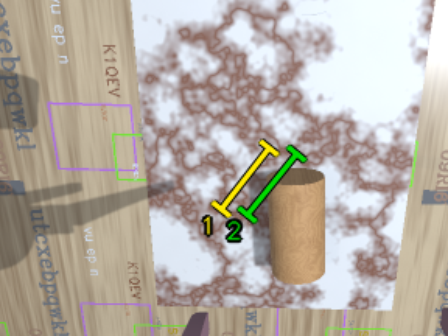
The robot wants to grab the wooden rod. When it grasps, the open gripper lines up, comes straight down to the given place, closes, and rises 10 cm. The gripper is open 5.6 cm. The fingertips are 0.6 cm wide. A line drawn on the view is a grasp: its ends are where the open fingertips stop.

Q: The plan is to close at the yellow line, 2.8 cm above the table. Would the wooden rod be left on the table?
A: Yes.
